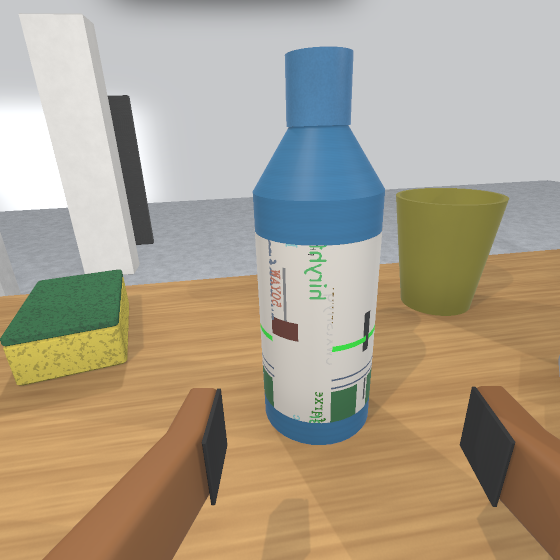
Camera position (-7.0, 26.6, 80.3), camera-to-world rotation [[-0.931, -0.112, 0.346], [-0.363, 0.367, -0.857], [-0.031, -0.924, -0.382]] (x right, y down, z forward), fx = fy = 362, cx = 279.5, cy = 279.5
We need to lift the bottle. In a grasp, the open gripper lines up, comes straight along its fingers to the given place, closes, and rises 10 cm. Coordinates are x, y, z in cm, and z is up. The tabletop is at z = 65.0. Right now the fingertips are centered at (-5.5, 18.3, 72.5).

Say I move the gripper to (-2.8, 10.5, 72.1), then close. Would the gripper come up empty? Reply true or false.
false

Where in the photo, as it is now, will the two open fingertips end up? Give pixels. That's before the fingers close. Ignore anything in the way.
(255, 304) and (394, 302)

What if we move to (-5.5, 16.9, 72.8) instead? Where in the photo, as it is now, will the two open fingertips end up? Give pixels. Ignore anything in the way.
(244, 380) and (463, 378)
